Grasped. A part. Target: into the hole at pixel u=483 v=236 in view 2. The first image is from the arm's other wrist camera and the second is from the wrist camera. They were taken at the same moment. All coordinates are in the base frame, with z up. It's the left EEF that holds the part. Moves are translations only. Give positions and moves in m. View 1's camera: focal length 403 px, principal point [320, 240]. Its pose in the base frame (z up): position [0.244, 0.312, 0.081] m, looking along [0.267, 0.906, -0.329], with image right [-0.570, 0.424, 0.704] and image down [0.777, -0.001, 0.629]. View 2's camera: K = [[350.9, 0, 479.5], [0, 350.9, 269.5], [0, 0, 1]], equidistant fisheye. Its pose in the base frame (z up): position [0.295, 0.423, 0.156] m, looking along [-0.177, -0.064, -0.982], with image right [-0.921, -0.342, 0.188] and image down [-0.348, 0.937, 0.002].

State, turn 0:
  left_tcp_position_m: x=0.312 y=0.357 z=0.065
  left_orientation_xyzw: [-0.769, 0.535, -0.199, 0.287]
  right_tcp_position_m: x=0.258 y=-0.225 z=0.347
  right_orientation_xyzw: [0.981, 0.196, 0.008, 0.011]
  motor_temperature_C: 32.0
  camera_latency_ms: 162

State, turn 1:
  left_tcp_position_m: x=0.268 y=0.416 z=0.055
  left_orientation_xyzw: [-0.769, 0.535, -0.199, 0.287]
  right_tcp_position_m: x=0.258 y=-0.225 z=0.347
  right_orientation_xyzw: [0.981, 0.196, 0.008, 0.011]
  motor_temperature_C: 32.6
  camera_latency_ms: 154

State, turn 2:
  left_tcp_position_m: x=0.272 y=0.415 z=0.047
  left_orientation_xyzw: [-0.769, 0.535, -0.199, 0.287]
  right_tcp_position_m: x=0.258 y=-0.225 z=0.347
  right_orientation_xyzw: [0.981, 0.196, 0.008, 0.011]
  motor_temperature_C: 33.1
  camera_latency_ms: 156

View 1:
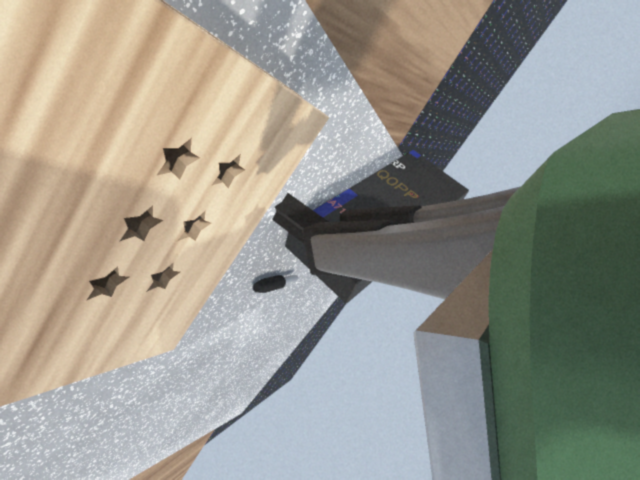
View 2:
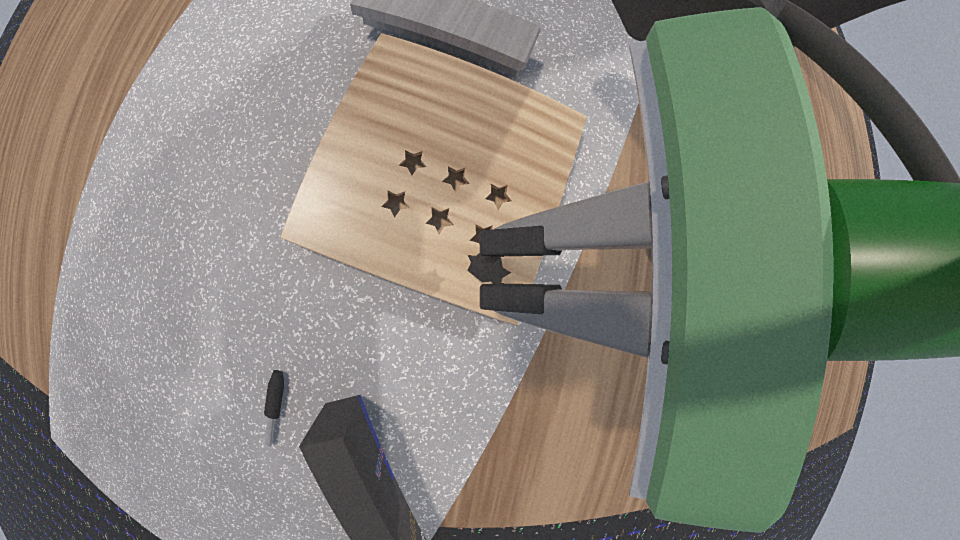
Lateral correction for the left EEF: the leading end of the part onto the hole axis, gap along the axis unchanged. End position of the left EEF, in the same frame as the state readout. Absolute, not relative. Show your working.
Now at x=0.272 y=0.415 z=0.047
Move by x=-0.001 y=-0.012 z=0.000
x: 0.272 - 0.001 = 0.271
y: 0.415 - 0.012 = 0.403
z: 0.047 + 0.000 = 0.047
So: x=0.271 y=0.403 z=0.047
